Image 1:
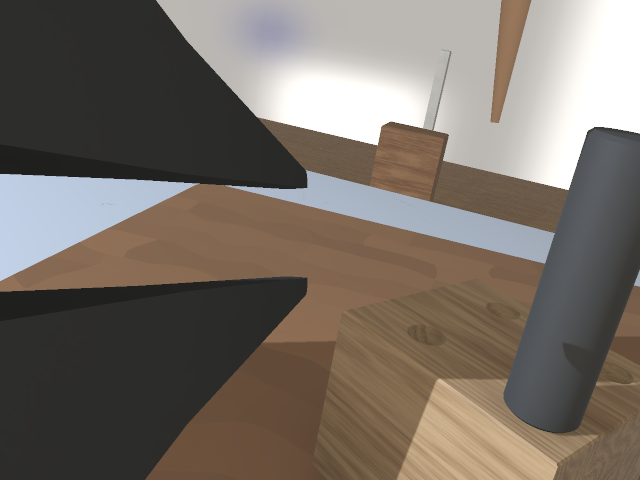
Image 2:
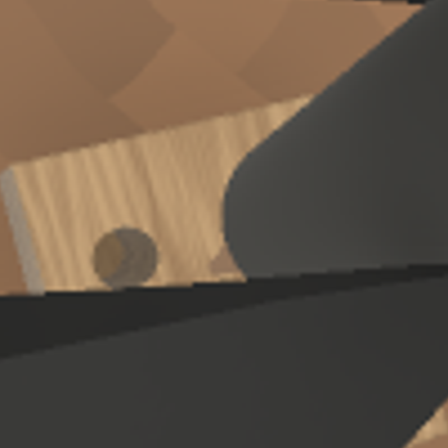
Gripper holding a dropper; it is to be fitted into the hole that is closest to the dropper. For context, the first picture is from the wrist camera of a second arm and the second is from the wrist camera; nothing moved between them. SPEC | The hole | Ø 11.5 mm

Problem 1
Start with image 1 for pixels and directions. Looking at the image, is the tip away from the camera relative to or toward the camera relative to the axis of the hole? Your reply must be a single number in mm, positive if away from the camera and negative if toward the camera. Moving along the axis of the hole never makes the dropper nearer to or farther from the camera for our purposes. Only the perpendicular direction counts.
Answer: 2.7
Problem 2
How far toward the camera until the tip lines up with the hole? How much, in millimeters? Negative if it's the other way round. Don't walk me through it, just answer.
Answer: 2.7
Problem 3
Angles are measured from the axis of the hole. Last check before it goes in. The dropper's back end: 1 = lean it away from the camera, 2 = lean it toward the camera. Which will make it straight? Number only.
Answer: 2
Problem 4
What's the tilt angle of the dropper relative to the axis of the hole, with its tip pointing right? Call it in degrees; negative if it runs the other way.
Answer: 5
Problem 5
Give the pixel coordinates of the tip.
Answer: (494, 122)
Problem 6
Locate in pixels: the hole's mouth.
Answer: (426, 334)
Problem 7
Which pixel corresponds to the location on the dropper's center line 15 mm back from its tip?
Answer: (505, 62)
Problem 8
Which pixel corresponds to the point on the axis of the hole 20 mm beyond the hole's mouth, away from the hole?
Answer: (442, 272)
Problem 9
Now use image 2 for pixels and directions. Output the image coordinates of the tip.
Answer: (216, 267)
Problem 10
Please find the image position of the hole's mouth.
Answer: (125, 258)
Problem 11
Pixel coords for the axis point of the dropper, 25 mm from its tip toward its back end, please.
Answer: (255, 246)
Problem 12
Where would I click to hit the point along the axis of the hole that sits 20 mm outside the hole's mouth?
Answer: (141, 260)
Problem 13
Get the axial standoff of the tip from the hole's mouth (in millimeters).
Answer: 62.6
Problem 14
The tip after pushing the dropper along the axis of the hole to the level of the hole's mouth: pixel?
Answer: (150, 258)
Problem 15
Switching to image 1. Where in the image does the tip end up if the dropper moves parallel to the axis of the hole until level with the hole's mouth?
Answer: (438, 333)
